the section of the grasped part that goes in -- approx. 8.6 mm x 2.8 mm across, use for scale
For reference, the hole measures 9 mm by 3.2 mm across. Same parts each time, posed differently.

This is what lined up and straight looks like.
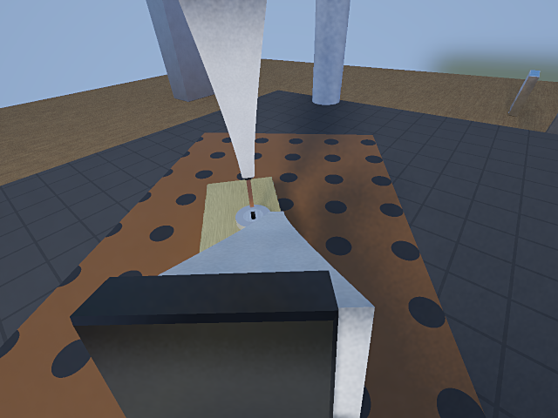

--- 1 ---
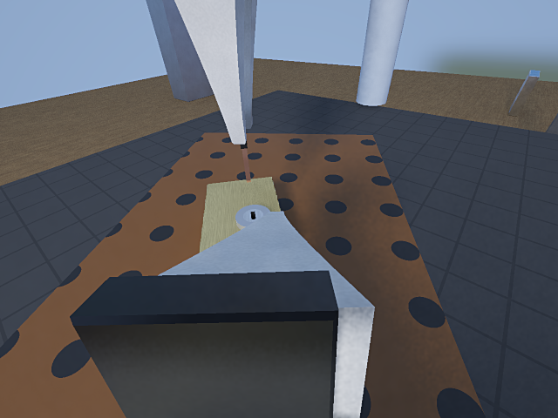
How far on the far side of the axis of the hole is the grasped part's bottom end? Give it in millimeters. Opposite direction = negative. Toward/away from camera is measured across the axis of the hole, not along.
0.0

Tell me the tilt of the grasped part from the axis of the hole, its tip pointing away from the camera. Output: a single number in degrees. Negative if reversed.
0

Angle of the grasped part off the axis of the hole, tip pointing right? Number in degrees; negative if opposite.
0

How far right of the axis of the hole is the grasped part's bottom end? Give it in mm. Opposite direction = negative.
0.2

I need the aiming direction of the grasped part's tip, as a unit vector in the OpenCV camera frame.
[0.04, 0.77, 0.63]

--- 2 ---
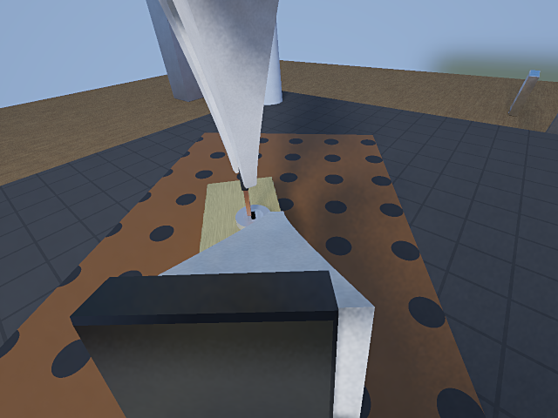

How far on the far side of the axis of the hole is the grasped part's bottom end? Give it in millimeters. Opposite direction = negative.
1.0

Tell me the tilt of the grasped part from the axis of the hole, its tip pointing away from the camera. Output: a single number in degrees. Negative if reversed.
0

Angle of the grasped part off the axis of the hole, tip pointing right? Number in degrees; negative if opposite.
0

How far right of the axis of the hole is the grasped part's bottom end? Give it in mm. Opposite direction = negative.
-2.5

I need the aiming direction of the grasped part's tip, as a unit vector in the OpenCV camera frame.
[0.04, 0.77, 0.64]

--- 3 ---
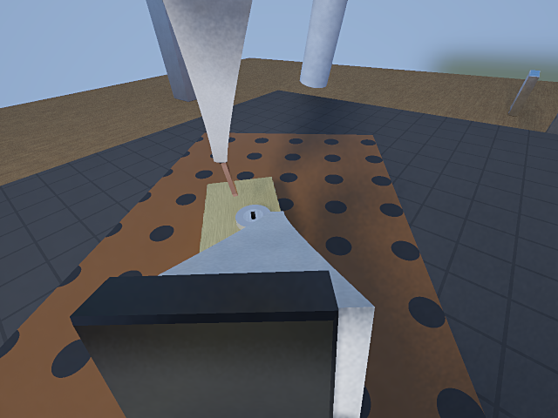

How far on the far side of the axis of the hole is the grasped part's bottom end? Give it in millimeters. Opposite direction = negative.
-0.8

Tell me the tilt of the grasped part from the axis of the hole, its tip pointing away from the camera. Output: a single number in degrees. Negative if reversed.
-11

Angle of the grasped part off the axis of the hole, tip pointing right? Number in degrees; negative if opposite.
9

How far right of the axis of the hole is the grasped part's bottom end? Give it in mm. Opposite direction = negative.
-9.5

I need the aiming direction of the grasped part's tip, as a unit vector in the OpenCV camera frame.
[0.23, 0.84, 0.49]
